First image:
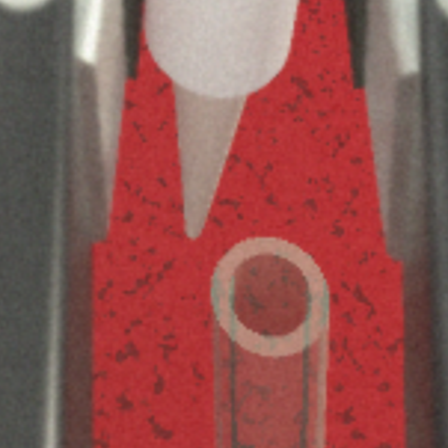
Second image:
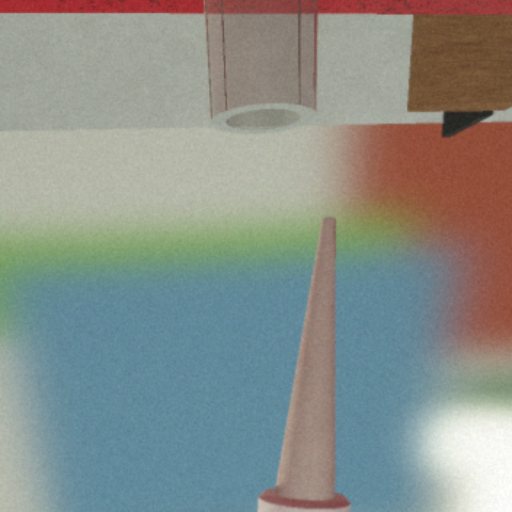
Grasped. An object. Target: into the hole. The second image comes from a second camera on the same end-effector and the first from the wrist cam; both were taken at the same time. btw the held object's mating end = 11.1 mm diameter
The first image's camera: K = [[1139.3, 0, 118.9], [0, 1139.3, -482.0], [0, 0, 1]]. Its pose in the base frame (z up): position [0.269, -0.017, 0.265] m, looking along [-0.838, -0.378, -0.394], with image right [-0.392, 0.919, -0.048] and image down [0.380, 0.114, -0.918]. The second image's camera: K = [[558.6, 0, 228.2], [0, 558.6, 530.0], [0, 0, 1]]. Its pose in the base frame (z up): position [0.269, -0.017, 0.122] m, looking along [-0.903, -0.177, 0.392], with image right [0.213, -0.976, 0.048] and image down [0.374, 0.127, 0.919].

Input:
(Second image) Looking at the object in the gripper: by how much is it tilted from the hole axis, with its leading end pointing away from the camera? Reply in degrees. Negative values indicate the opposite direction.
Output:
+9
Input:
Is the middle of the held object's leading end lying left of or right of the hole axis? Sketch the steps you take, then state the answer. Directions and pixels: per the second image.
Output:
Leading end at (328, 218), hole at (262, 120)
Gap along the axis ≈ 14.6 mm
Pushed straight in, it lands at (331, 112)
Its miss has a component of 68.3 px right
Scale that way ≈ 6.43 px/mm
Offset = 68.3 / 6.43 = 10.6 mm
Final answer: Right
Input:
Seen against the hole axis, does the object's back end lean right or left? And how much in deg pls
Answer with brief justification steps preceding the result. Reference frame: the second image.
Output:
Leading end at (328, 218)
30 mm back along its center line: (312, 404)
If it were straight, that would be at (325, 401)
The difference has a component of 13.9 px left
At about 5.54 px/mm, that's 13.9 / 5.54 = 2.5 mm
Its back end leans asin(2.5 / 30) = 5° that way, so its leading end points right
Final answer: Left, 5°
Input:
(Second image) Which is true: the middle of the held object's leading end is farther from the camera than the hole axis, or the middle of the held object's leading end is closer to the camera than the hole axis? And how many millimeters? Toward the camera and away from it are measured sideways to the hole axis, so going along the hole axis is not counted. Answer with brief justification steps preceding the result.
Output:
The second image: leading end at (328, 218), hole at (262, 120)
The first image: leading end at (193, 229), hole at (269, 294)
Let g be the gap along the axis, d the offset away from the second image's camera, and s the offset to the right in the second image
s ≈ 10.6 mm
In the second image it looks 13.9 mm out along the axis: 0.97 g + 0.22 d - 0.01 s = 13.9
In the first image it looks 6.6 mm out along the axis: 0.54 g + 0.84 d - 0.04 s = 6.6
Solving: g = 14.7 mm, d = -1.1 mm
Final answer: Closer, 1.1 mm
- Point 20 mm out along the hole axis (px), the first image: (270, 199)
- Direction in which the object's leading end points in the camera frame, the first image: [-0.02, 0.84, 0.54]
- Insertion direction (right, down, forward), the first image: [0.05, 0.92, 0.39]
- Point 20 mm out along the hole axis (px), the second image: (265, 259)
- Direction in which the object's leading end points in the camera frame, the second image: [0.05, -0.97, -0.25]
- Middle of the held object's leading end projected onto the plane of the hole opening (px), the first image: (195, 297)
